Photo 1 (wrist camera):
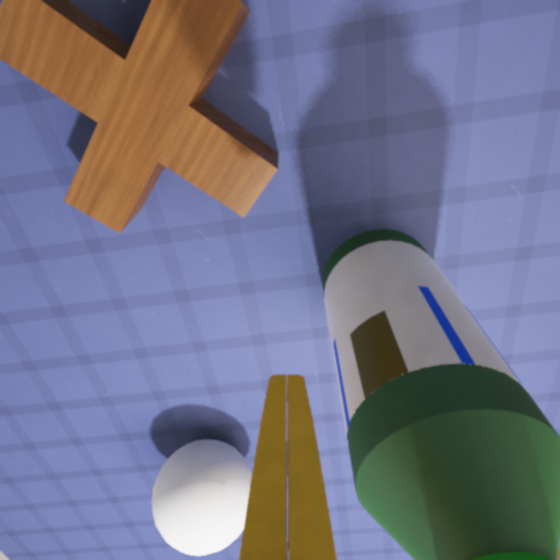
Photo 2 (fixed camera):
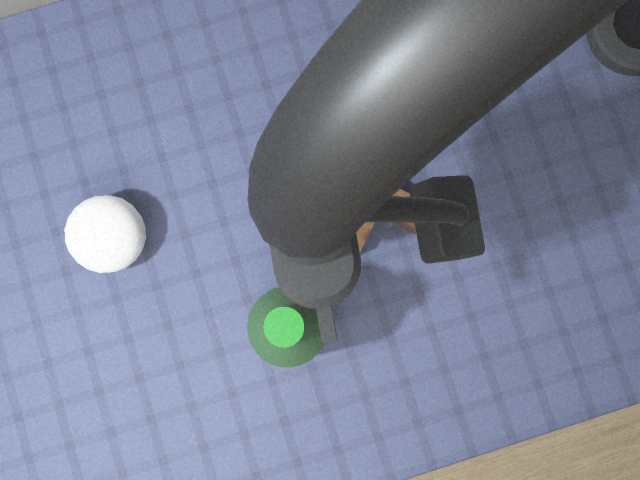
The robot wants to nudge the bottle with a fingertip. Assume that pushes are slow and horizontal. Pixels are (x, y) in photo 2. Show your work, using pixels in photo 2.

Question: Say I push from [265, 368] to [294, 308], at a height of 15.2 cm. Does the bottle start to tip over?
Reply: Center of mass: [290, 326]
The push is 15.2 cm up, and the edge of the base is 3.1 cm past the center of mass.
Tipping takes table friction over about 0.2, and most tables have more.
Answer: Yes
